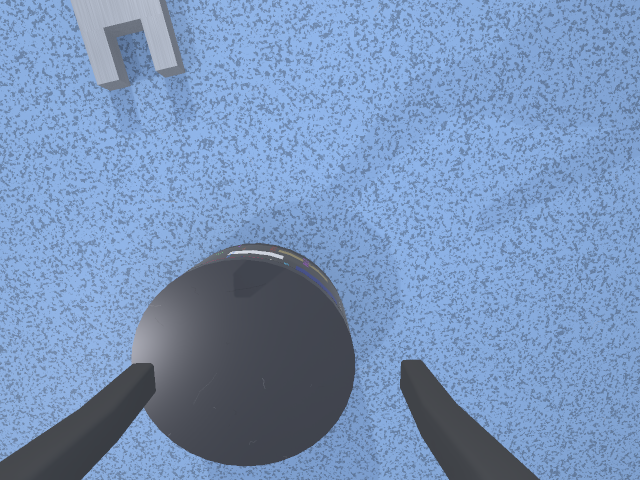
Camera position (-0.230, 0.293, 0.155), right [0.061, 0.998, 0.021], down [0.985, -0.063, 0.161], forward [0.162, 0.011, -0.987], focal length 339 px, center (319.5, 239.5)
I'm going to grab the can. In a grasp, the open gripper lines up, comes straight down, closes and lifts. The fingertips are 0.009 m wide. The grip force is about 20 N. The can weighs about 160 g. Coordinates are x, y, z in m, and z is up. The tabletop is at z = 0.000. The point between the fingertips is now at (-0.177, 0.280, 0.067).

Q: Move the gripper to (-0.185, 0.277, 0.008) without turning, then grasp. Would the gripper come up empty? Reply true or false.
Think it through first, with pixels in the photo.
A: Open fingertips: (205, 287) and (358, 286)
Their height above the table: 0.008 m
Way in: a finger hits the can at (166, 297).
Answer: true

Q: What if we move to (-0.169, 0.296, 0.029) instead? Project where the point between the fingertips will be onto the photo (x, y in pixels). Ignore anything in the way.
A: (330, 339)

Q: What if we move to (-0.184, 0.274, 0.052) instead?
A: (260, 333)
